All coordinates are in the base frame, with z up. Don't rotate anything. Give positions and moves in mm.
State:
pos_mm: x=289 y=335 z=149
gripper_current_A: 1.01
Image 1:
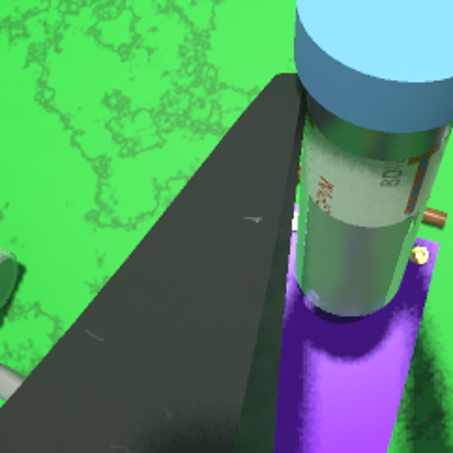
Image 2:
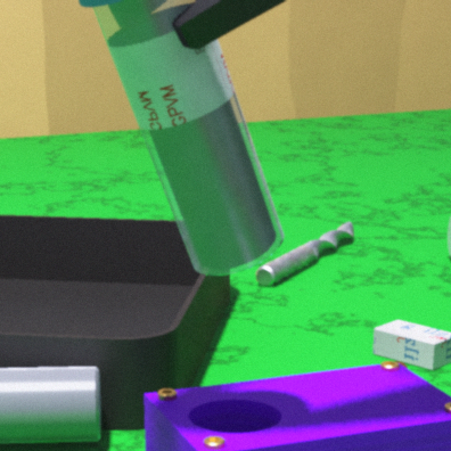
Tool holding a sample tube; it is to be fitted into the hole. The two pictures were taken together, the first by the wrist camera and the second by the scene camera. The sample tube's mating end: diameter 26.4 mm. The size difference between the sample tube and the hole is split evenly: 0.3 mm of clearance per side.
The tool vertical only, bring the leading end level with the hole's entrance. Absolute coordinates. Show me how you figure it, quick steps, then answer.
Now at x=289 y=335 z=149
Move by x=0 y=0 z=-48
x: 289 + 0 = 289
y: 335 + 0 = 335
z: 149 - 48 = 101
Answer: x=289 y=335 z=101

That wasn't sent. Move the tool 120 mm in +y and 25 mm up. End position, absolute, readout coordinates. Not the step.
x=289 y=455 z=174
